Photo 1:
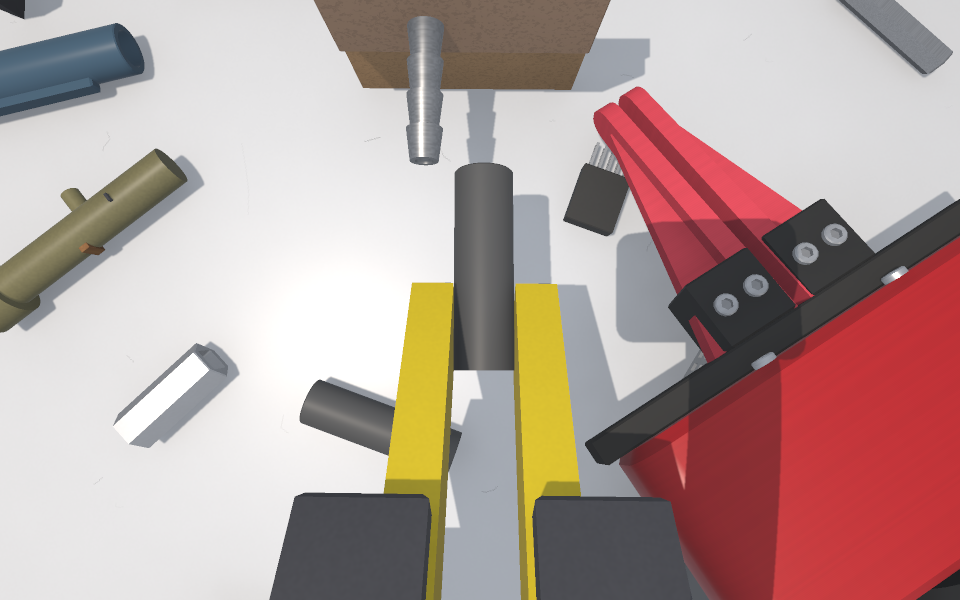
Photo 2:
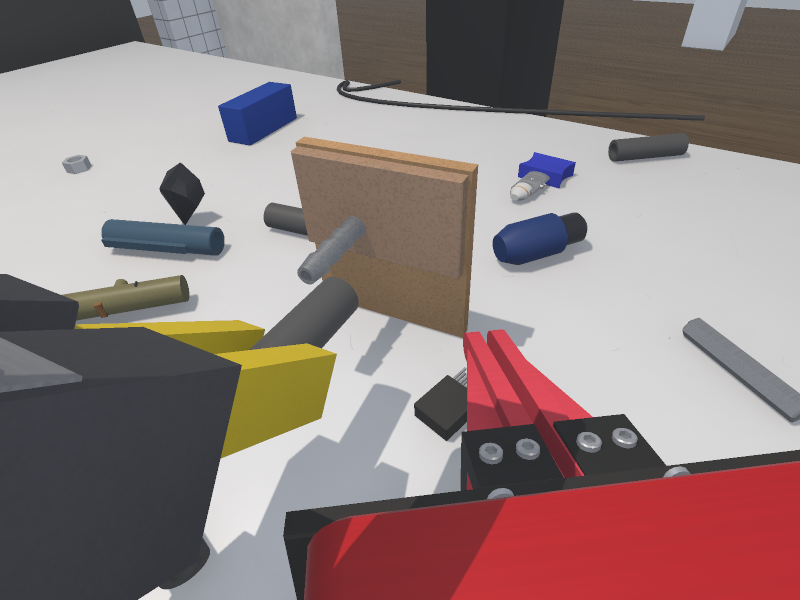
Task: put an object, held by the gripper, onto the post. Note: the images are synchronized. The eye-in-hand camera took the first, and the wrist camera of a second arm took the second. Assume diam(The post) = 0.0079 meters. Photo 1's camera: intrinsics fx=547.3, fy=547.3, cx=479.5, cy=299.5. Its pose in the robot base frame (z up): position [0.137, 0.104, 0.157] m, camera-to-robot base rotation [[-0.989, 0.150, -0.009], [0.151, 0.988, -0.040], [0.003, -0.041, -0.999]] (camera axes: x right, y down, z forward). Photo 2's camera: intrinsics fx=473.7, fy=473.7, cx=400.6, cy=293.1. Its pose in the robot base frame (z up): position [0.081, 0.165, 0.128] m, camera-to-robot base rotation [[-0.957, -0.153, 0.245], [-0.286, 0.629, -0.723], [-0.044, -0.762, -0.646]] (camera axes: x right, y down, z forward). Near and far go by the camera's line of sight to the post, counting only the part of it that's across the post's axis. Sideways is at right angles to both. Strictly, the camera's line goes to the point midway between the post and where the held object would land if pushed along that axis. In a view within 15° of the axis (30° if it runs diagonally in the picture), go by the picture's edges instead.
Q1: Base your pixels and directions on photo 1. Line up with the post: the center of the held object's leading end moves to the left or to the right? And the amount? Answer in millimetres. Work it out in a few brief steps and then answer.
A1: Leading end at (483, 172), post at (424, 161)
Gap along the axis ≈ 1.9 mm
Pushed straight on, it lands at (483, 163)
Its miss has a component of 59.7 px to the right
Scale that way ≈ 4.7 px/mm
Offset = 59.7 / 4.7 = 12.7 mm
Final answer: Left, 12.7 mm
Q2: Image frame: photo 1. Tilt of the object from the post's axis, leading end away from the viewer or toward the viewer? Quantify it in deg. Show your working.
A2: If it were straight, the object would be seen about 75° from end-on
It's seen about 70° from end-on
Its back end leans 75 - 70 = 5° toward the viewer, so its leading end points away from the viewer
Final answer: Away, 5 degrees
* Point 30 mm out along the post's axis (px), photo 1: (422, 302)
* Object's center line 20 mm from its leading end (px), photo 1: (483, 264)
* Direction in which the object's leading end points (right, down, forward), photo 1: [0.00, -0.99, 0.13]
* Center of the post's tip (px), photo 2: (306, 276)
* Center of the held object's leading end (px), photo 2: (339, 295)
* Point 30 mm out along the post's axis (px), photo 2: (238, 344)
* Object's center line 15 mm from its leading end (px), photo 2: (310, 325)
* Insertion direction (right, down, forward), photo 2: [0.43, -0.60, 0.67]
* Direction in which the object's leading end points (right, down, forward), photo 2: [0.43, -0.53, 0.73]
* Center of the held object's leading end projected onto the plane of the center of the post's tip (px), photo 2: (343, 291)
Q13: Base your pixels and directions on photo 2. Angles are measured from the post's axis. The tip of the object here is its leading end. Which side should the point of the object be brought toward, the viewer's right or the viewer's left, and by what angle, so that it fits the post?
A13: The viewer's left, 3°
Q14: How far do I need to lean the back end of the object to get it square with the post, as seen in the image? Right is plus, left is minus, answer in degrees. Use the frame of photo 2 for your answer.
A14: 3°
